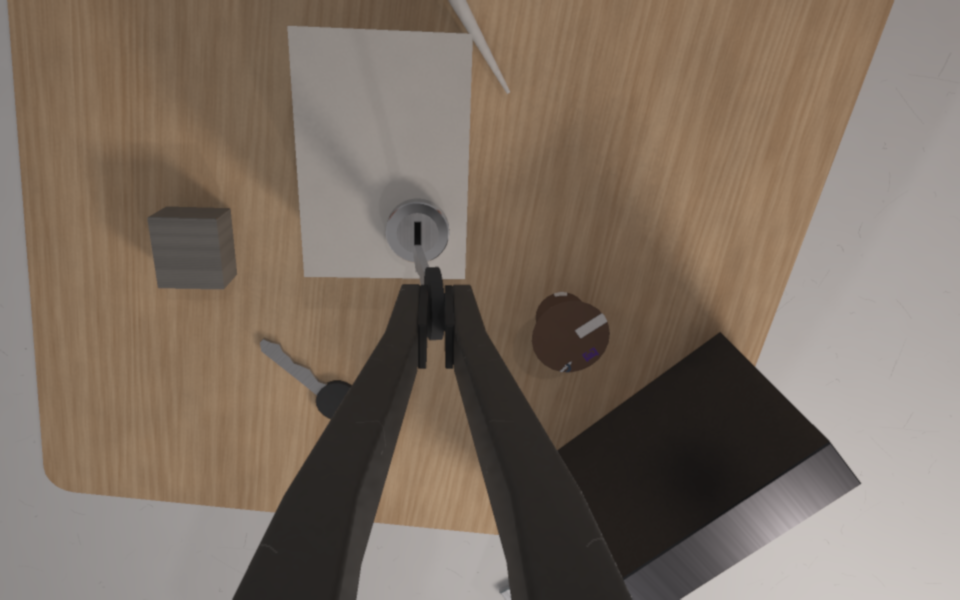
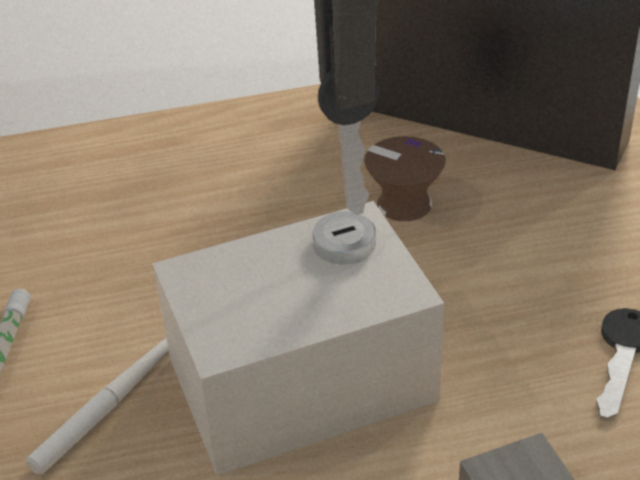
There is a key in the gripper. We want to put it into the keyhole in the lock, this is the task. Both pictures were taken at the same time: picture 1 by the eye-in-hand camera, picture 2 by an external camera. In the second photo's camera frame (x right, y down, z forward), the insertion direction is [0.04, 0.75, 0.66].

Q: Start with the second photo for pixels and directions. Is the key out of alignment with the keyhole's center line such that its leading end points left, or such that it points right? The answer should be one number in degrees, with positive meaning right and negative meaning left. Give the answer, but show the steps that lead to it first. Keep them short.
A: Leading end at (358, 212)
30 mm back along its center line: (351, 132)
If it were straight, that would be at (357, 138)
The difference has a component of 5.1 px left
At about 3.21 px/mm, that's 5.1 / 3.21 = 1.6 mm
Its back end leans asin(1.6 / 30) = 3° that way, so its leading end points right
Answer: +3
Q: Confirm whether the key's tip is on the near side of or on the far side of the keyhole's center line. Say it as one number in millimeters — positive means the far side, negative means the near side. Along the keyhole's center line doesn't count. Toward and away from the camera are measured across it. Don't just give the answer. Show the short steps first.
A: The second photo: leading end at (358, 212), keyhole at (343, 231)
The first photo: leading end at (417, 254), keyhole at (417, 233)
Let g be the gap along the axis, d the offset away from the second photo's camera, and s the offset to the right in the second photo
s ≈ 5.1 mm
In the second photo it looks 5.9 mm out along the axis: 0.76 g + 0.65 d - 0.01 s = 5.9
In the first photo it looks 0.5 mm across the axis (right is positive): 0.96 d - 0.28 s = 0.5
Solving: g = 6.1 mm, d = 2.0 mm
Answer: +2.0
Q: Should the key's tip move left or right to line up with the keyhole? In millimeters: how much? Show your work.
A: Leading end at (358, 212), keyhole at (343, 231)
Gap along the axis ≈ 6.0 mm
Pushed straight in, it lands at (359, 226)
Its miss has a component of 15.4 px right
Scale that way ≈ 3.02 px/mm
Offset = 15.4 / 3.02 = 5.1 mm
Answer: 5.1 mm left
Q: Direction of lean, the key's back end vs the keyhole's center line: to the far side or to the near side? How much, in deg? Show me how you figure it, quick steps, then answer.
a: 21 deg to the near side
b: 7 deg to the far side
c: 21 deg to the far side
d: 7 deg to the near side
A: If it were straight, the key would be seen about 50° from end-on
It's seen about 57° from end-on
Its back end leans 57 - 50 = 7° to the far side, so its leading end points to the near side
Answer: b
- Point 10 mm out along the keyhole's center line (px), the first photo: (416, 242)
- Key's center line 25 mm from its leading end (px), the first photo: (425, 280)
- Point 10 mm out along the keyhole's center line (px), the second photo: (343, 207)
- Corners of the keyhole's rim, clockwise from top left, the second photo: (330, 232), (353, 225), (356, 230), (333, 236)
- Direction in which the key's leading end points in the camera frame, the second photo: [0.09, 0.82, 0.56]
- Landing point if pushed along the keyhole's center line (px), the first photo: (417, 249)
